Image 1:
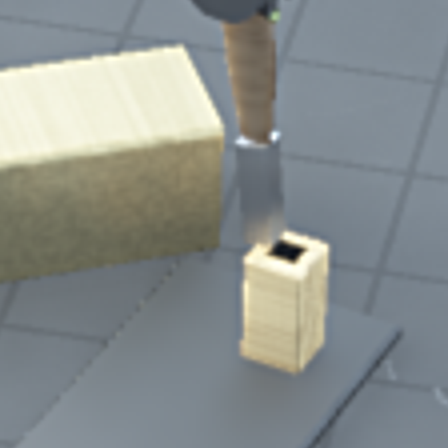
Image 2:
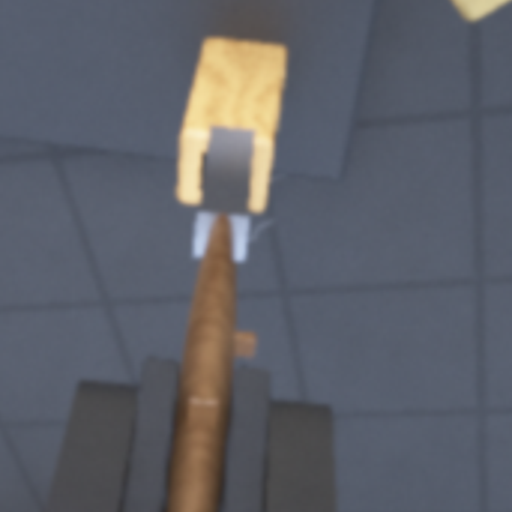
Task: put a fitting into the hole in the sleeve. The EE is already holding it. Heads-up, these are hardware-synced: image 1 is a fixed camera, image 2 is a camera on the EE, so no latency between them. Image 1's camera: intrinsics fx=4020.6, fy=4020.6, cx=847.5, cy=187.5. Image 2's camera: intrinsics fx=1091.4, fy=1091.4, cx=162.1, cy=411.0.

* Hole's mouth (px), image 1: (287, 251)
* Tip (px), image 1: (264, 238)
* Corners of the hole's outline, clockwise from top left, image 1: (279, 237), (310, 247), (294, 266), (263, 255)
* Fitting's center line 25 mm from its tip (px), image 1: (251, 61)
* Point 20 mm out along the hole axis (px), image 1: (292, 120)
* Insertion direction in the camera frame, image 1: [-0.11, 0.80, 0.58]
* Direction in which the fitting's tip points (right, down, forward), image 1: [-0.01, 0.86, 0.50]
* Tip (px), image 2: (230, 146)
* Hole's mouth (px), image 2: (223, 174)
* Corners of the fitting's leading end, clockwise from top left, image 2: (209, 123), (255, 128), (250, 169), (206, 164)
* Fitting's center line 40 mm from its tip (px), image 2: (196, 477)
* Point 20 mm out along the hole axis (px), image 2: (191, 333)
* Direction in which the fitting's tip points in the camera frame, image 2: [0.10, -0.66, 0.74]
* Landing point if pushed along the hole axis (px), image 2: (231, 143)
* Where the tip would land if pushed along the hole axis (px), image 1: (264, 242)
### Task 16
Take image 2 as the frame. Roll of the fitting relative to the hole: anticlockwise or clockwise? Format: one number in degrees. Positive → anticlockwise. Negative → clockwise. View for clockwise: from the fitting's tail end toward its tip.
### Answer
0
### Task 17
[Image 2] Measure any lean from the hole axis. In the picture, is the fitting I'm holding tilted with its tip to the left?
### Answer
Yes
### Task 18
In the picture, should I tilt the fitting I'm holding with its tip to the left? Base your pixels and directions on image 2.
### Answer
No
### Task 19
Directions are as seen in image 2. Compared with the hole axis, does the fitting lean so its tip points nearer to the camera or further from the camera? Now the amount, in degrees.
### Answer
Further, 8°
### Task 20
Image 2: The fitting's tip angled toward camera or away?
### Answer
away
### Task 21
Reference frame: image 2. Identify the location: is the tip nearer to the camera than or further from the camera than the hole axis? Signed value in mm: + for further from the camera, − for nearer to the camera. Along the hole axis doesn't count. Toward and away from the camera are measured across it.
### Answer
-3
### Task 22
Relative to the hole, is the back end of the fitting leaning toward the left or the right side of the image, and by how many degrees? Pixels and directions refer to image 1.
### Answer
Toward the left side, 6 degrees
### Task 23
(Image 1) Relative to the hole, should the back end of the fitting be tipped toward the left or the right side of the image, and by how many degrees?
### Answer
Toward the right side, 6 degrees
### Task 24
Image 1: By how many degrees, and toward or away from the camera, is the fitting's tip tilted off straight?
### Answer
6 degrees, toward the camera.
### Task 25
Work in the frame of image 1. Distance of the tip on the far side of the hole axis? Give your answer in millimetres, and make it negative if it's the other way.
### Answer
2
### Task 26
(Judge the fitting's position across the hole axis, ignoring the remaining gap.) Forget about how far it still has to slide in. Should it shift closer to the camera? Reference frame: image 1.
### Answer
Yes
